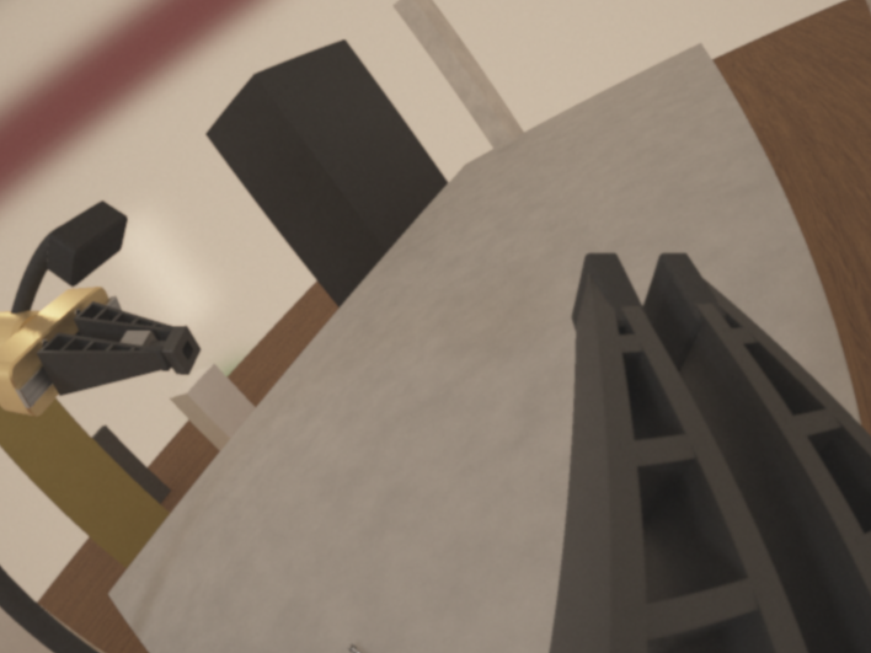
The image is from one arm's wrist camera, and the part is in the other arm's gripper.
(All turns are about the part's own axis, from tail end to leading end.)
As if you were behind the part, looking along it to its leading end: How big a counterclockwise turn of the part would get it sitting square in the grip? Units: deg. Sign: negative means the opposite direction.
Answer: 12
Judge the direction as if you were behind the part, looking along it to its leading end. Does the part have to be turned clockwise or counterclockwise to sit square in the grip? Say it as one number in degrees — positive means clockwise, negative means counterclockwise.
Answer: -12
